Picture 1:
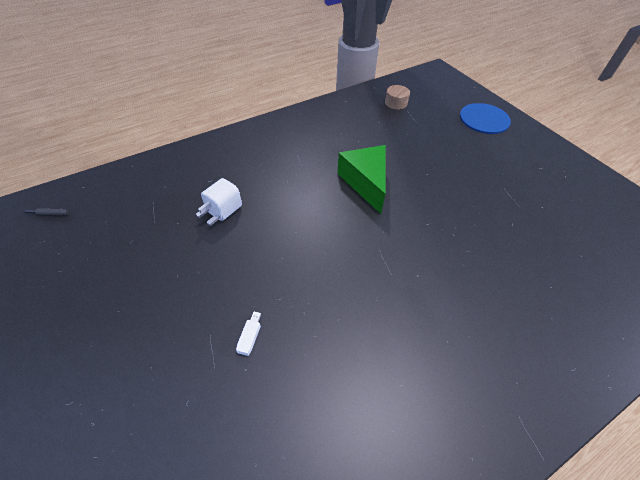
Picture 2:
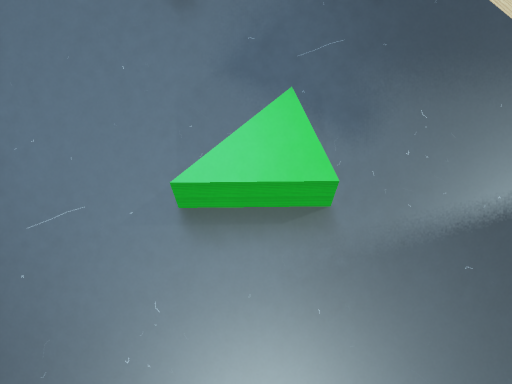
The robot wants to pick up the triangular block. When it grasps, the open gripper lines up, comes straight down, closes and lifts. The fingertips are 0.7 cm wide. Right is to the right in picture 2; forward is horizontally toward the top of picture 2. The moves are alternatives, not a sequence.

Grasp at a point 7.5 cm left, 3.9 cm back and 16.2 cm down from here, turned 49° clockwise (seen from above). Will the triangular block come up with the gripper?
No

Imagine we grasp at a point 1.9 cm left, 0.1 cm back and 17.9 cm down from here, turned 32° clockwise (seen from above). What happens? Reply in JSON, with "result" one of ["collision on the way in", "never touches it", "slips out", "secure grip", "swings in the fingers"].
{"result": "collision on the way in"}

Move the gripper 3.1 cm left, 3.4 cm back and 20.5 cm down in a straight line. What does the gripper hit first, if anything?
The triangular block

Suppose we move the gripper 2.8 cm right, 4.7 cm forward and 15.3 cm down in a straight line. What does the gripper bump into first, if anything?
Nothing

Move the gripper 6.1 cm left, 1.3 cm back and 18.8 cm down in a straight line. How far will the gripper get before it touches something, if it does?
About 17.5 cm
